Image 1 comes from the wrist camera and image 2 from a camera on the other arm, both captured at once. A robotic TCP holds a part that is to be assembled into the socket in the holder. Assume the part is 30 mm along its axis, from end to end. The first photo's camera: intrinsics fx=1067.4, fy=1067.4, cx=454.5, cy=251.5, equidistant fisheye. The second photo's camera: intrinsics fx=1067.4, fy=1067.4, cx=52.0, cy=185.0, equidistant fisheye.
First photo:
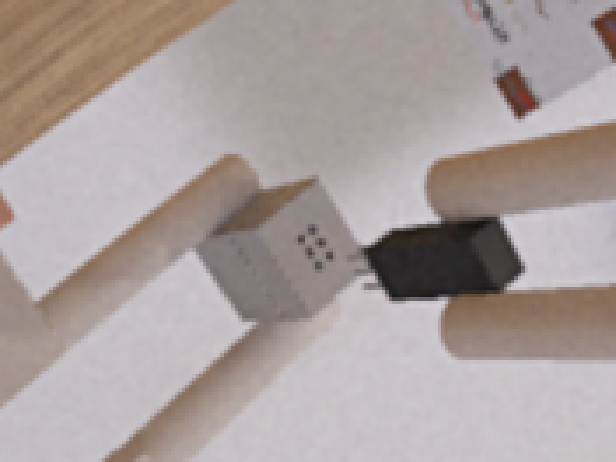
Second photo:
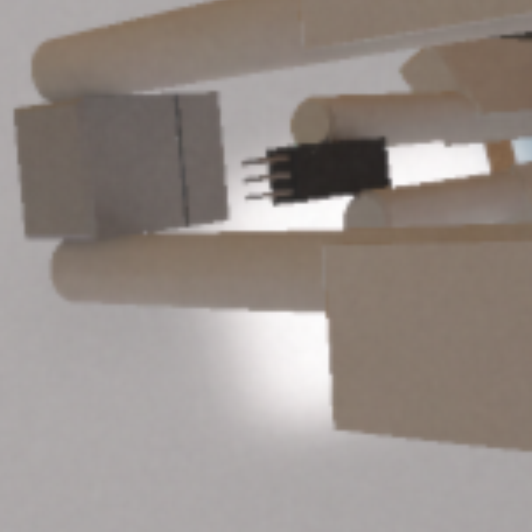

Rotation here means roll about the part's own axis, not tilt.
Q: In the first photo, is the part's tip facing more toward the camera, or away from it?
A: Away
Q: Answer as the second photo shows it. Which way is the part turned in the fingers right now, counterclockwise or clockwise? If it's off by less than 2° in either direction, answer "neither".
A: Clockwise
